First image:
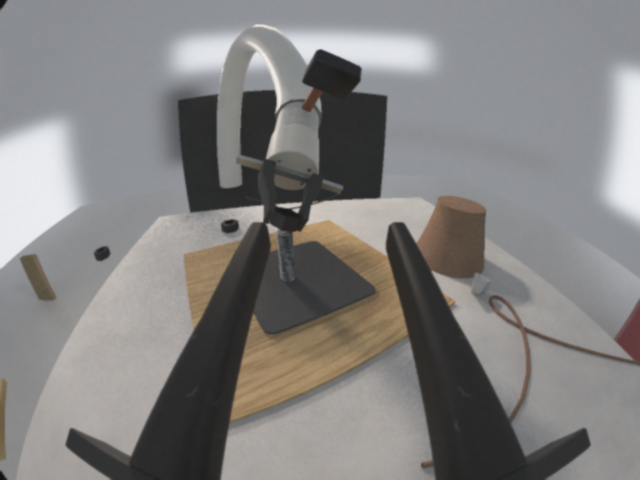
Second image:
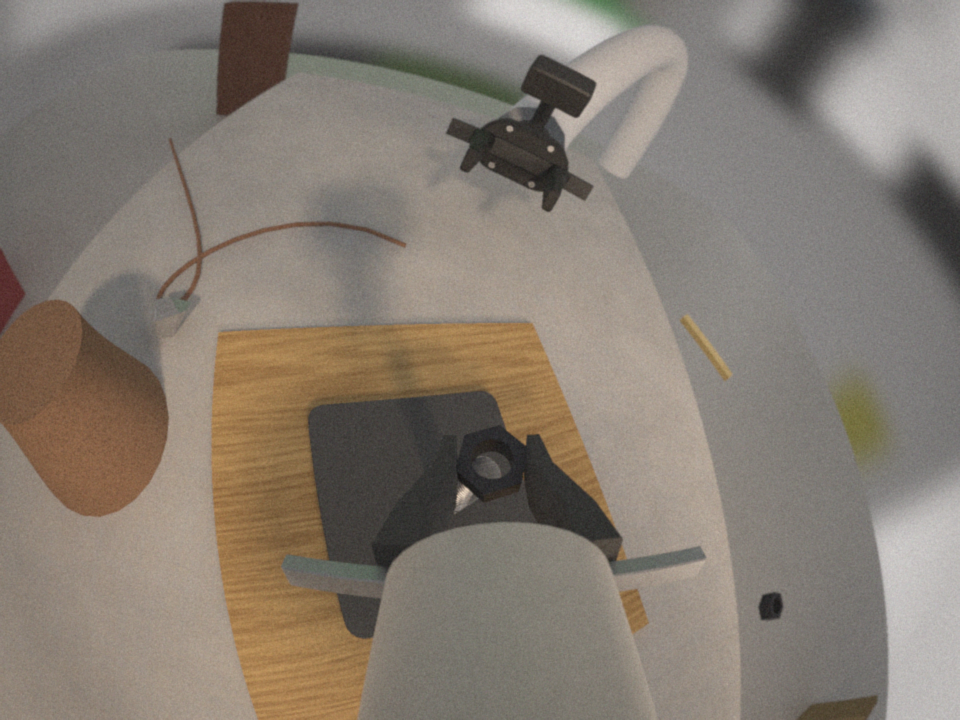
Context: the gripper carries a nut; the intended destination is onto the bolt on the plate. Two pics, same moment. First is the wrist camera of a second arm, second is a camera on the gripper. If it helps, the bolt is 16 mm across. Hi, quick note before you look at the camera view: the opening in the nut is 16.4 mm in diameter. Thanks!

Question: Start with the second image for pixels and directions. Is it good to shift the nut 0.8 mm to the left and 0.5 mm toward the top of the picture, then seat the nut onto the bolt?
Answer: Not yet. Tilt the nut's back end 20° to the right, pivoting on its leading end. Then make that move, and push it straight on.
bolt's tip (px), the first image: (284, 231)
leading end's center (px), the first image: (283, 225)
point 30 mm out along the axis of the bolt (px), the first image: (282, 201)
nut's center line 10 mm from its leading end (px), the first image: (286, 215)
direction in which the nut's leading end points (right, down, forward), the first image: [-0.35, 0.87, 0.34]
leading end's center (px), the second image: (491, 469)
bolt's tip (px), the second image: (484, 472)
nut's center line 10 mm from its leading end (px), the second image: (492, 461)
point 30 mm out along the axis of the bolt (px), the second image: (513, 447)
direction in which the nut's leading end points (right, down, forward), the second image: [0.00, 0.58, 0.82]
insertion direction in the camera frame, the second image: [-0.35, 0.55, 0.76]
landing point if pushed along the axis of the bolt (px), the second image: (486, 473)
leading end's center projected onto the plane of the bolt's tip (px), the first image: (283, 231)
